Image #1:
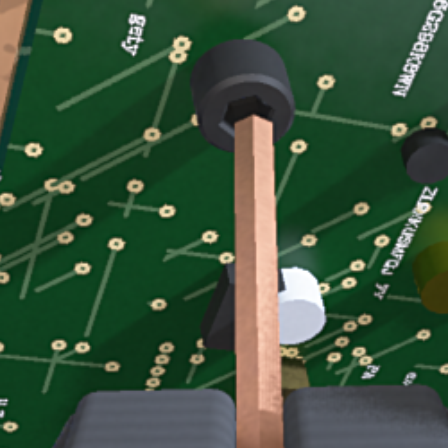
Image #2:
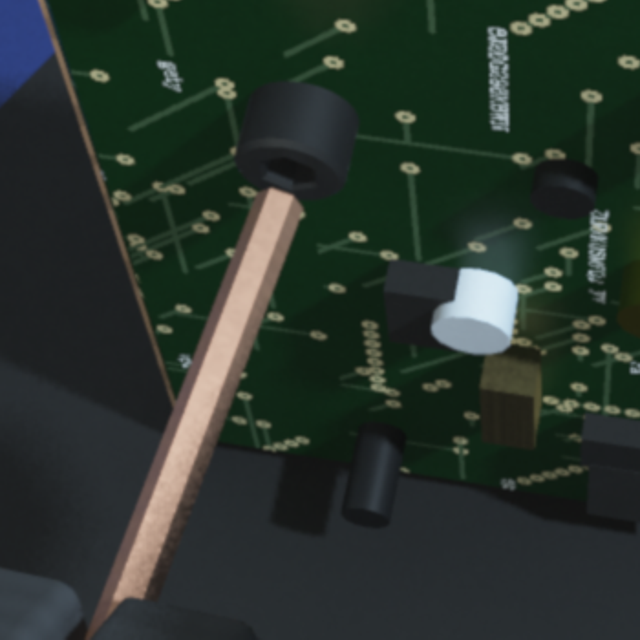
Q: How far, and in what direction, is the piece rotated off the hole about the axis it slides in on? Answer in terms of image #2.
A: 19 degrees counterclockwise
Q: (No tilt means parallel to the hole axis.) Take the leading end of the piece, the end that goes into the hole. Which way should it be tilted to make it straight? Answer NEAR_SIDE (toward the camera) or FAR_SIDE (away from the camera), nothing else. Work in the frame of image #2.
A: FAR_SIDE
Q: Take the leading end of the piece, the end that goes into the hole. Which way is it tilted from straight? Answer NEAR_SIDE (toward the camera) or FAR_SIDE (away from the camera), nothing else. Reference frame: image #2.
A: NEAR_SIDE
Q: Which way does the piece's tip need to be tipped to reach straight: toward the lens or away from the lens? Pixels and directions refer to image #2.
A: Away from the lens, by 5°.
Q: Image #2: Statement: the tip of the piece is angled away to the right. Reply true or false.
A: true
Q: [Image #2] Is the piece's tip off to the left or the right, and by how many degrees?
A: The right, 6°
